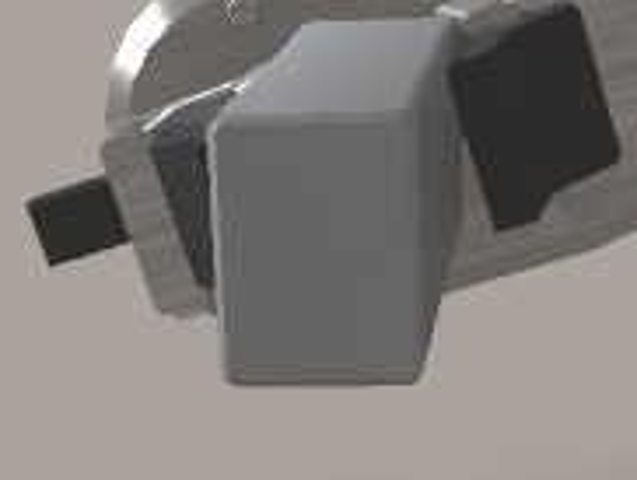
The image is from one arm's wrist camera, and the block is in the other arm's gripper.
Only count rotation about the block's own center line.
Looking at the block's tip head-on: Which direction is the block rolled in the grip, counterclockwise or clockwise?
clockwise
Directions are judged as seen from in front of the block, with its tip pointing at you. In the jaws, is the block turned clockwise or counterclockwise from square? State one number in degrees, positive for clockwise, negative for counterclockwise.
16
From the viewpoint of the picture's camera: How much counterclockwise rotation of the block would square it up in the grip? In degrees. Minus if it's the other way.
16
